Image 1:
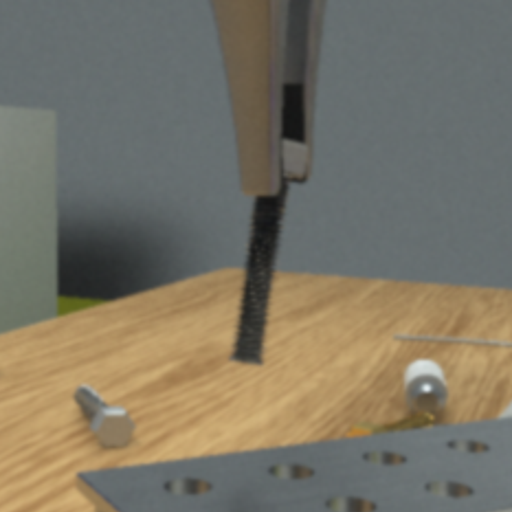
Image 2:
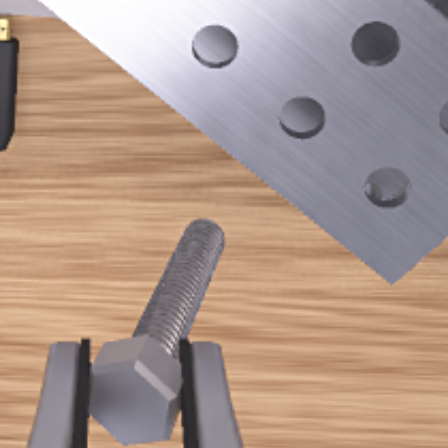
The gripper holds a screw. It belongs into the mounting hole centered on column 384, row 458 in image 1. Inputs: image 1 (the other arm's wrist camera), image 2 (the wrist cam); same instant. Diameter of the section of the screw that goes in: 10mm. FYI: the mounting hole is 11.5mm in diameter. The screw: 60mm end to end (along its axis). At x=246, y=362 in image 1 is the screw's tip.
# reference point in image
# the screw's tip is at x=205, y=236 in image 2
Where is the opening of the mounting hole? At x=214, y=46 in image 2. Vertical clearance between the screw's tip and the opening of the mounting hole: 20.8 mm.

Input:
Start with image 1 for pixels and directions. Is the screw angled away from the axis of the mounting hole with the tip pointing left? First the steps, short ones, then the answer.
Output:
Tip at x=246, y=362
30 mm back along its center line: x=262, y=252
If it were straight, that would be at x=250, y=252
The difference has a component of 11.1 px right
At about 3.74 px/mm, that's 11.1 / 3.74 = 3.0 mm
Its back end leans asin(3.0 / 30) = 6° that way, so its tip points left
=> yes
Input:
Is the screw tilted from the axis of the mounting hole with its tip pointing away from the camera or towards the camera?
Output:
towards
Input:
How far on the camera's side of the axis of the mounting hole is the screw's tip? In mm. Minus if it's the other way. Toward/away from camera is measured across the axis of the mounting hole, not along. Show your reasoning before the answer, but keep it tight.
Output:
Image 1: tip at x=246, y=362, mounting hole at x=384, y=458
Image 2: tip at x=205, y=236, mounting hole at x=214, y=46
Let g be the gap along the axis, d the offset away from image 1's camera, and s the offset to the right in image 1
s ≈ -37.9 mm
In image 1 it looks 22.8 mm out along the axis: 0.96 g + 0.29 d + 0.02 s = 22.8
In image 2 it looks 2.7 mm across the axis (right is positive): -0.92 d - 0.38 s = 2.7
Solving: g = 20.7 mm, d = 12.7 mm
=> -12.7
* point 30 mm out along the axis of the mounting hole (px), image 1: x=392, y=345
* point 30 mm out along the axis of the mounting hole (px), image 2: x=209, y=94
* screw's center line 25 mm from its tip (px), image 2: x=178, y=295
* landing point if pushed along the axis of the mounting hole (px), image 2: x=209, y=192
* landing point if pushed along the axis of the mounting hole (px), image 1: x=243, y=436
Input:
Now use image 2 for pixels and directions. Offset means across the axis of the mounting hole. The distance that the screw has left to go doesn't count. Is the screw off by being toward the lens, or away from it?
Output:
Away from the lens, 39.9 mm.
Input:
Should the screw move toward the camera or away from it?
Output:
toward
